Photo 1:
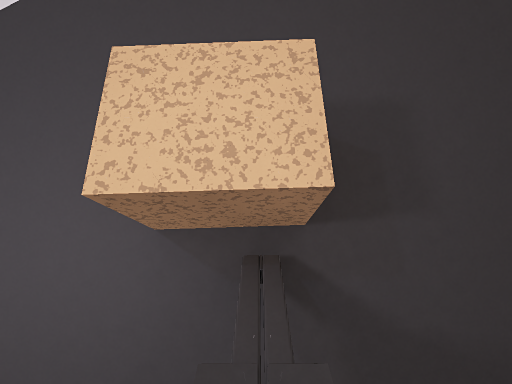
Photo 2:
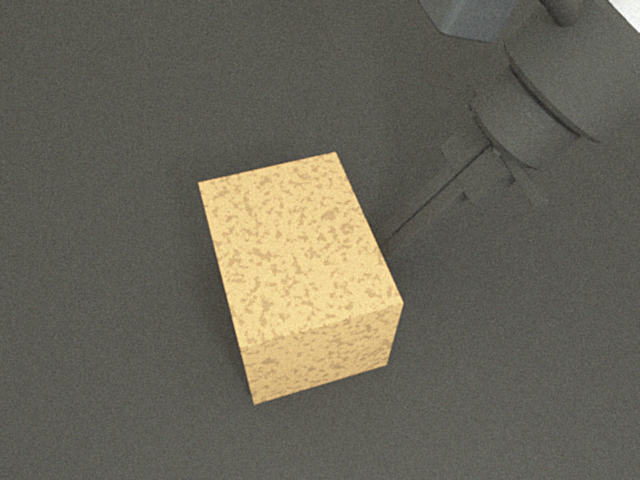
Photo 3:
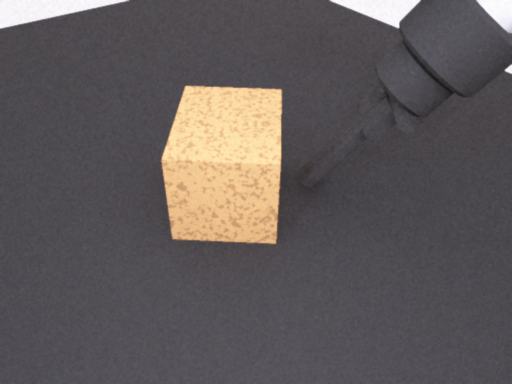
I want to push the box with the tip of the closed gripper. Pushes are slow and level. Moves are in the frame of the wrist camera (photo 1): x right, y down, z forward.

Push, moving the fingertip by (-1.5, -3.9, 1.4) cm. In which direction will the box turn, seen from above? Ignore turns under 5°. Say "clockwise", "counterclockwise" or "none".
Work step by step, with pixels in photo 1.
The push goes from (261, 261) to (238, 197).
In photo 1, it goes mostly up.
The center of mass is at (222, 148). Projected to the push's height, it's at (228, 169).
The push's line passes through the center of mass.
Pushing up, through the center of mass, slides it with almost no turn.
Answer: none
